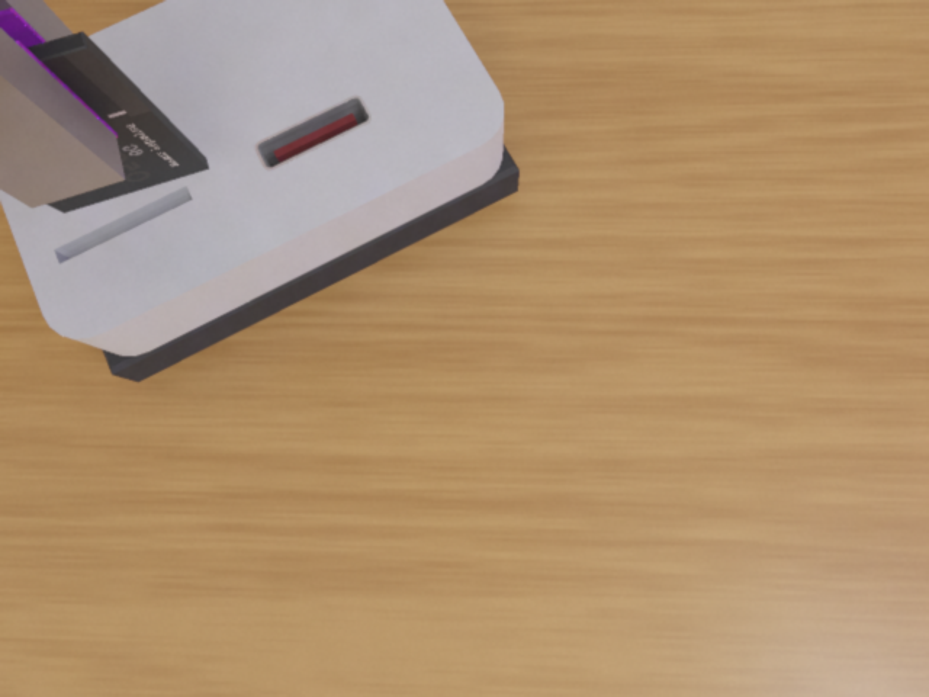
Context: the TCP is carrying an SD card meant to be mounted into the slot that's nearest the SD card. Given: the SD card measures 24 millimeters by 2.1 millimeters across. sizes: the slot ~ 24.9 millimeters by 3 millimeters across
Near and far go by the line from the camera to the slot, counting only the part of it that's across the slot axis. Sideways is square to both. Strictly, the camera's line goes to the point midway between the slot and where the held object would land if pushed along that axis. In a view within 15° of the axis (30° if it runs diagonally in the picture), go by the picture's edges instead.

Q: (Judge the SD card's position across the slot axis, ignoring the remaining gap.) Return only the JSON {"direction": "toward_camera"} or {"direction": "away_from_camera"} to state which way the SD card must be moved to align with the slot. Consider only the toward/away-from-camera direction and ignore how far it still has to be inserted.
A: {"direction": "away_from_camera"}
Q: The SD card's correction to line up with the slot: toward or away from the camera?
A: Away
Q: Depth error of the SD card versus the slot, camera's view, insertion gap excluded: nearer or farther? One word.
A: nearer
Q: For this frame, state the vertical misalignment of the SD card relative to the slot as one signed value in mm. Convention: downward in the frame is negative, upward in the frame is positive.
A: +6.3 mm
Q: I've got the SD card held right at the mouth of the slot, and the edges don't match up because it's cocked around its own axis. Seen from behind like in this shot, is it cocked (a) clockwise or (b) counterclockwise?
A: a
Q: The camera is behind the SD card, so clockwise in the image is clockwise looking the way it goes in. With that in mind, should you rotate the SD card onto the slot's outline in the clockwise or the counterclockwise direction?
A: Rotate it in the counterclockwise direction.
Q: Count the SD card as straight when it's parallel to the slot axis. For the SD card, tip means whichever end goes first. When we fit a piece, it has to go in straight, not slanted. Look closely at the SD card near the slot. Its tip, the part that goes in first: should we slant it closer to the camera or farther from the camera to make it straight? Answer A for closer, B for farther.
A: A
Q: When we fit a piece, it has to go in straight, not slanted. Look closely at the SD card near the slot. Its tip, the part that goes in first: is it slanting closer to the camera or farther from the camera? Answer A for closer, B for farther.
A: B
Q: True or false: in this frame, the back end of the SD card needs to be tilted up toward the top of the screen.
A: True
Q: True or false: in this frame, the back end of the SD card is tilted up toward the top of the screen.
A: False
